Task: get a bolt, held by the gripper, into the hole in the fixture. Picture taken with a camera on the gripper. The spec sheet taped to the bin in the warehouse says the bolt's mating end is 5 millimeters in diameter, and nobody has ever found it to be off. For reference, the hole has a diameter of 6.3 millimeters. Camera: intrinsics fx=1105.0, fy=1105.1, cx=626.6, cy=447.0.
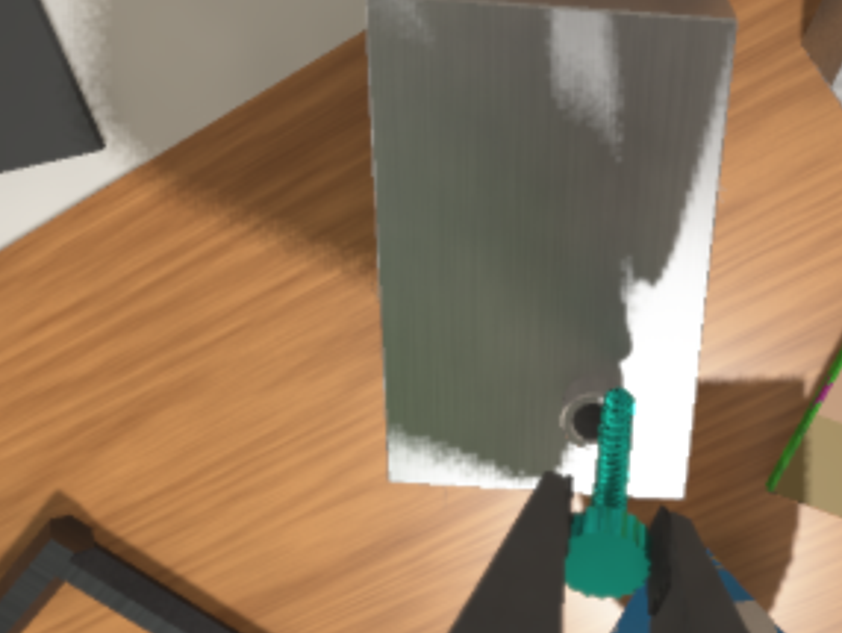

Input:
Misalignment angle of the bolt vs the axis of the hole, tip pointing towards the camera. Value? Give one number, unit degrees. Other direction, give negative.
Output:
9
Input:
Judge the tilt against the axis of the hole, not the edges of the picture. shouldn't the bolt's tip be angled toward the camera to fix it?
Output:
no
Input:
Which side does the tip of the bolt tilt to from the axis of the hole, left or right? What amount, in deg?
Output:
3° right
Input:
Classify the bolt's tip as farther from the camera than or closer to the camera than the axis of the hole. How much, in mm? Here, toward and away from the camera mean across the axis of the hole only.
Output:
4.4 mm closer
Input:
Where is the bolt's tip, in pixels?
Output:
[620, 399]
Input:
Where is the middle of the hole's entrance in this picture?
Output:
[594, 423]
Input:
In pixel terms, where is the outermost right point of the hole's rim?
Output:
[615, 424]
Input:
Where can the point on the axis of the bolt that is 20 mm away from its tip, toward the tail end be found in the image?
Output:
[609, 491]
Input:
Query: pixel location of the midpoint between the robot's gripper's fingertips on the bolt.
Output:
[610, 505]
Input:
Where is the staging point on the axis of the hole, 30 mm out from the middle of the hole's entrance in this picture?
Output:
[587, 540]
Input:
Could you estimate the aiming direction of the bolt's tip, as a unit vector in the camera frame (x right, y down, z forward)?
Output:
[0.06, -0.64, 0.77]
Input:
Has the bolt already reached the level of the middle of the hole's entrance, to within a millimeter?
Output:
yes
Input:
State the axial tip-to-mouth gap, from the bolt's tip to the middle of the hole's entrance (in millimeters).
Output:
0.5
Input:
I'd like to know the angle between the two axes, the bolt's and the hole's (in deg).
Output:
10
